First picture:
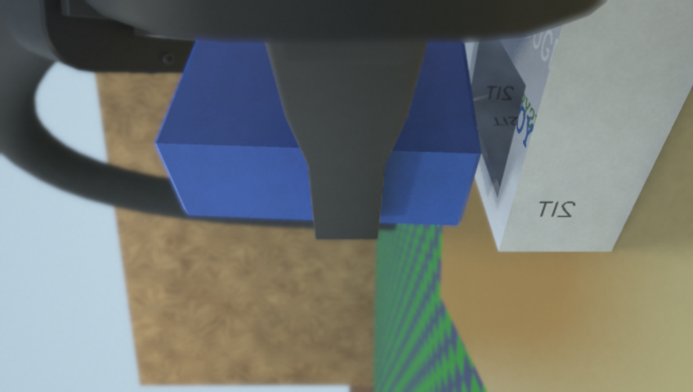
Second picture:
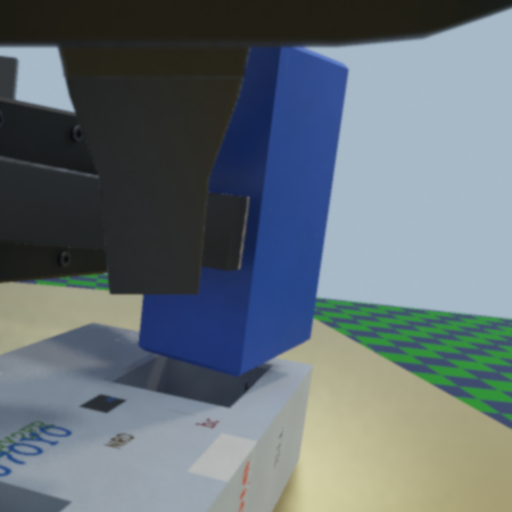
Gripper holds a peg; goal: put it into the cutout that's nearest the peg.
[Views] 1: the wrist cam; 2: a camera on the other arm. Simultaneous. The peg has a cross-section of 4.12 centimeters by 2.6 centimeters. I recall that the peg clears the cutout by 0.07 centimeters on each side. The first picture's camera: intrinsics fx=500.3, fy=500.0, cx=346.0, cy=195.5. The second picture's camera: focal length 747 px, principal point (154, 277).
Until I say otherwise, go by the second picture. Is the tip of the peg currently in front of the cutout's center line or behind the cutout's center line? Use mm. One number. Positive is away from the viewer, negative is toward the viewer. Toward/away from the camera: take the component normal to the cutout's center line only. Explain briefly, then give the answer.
The second picture: tip at (228, 346), cutout at (195, 371)
The first picture: tip at (463, 129), cutout at (488, 96)
Let g be the gap along the axis, d the offset away from the second picture's camera, and s the offset to the right in the second picture
s ≈ 7.3 mm
In the second picture it looks 7.1 mm out along the axis: 0.97 g + 0.25 d - 0.01 s = 7.1
In the first picture it looks 5.6 mm out along the axis: 0.96 g - 0.26 d + 0.07 s = 5.6
Solving: g = 6.4 mm, d = 4.0 mm
So: 4.0
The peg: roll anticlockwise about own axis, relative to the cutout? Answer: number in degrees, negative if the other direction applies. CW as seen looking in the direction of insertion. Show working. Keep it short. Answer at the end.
Across its tip, its midline runs from (186, 335) to (273, 358)
Matched to the cutout, that would run from (182, 337) to (276, 356)
So it's rolled about 12° clockwise
So: -12
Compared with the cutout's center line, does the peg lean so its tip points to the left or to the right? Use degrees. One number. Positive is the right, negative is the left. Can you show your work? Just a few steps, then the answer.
Tip at (228, 346)
50 mm back along its center line: (254, 138)
If it were straight, that would be at (256, 139)
The difference has a component of 2.8 px to the left
At about 4.34 px/mm, that's 2.8 / 4.34 = 0.6 mm
Its tail end leans asin(0.6 / 50) = 1° that way, so its tip points to the right
So: 1
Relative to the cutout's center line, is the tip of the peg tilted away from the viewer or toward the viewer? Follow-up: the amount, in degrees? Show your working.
If it were straight, the peg would be seen about 78° from end-on
It's seen about 74° from end-on
Its tail end leans 78 - 74 = 4° toward the viewer, so its tip points away from the viewer
So: Away, 4°
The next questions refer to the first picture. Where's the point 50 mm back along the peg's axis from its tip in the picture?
(266, 123)
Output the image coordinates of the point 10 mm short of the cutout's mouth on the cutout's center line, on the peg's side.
(448, 96)
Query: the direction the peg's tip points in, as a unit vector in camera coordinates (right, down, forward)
[1.00, 0.04, -0.05]
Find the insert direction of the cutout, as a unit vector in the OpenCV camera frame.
[1.00, 0.00, 0.00]
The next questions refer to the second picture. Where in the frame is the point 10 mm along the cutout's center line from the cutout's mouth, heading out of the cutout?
(200, 331)
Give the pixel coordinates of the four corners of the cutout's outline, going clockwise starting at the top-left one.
(107, 379), (170, 345), (268, 365), (227, 406)
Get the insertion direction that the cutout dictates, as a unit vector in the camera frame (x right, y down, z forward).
[-0.12, 0.98, 0.14]
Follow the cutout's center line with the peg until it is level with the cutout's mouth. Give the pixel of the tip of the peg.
(225, 371)
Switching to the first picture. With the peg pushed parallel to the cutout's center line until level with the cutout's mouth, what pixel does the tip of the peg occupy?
(488, 129)
